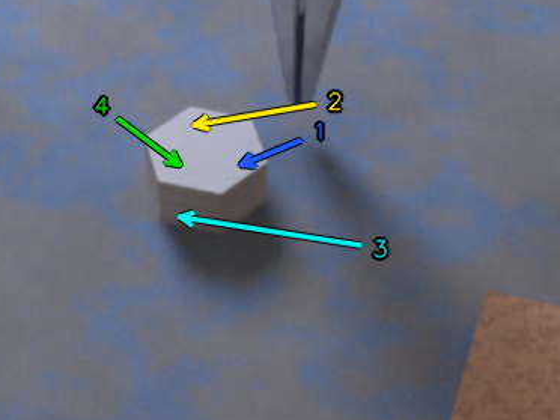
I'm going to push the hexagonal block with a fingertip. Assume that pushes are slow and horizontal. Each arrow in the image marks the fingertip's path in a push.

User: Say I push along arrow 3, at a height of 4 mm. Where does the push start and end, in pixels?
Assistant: From [359, 245] to [180, 216]

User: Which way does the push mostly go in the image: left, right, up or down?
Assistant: left

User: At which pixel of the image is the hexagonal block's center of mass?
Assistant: [205, 169]

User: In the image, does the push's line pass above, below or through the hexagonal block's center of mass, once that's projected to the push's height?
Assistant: Below it

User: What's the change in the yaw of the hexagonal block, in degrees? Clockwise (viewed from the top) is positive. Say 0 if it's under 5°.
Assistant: 38
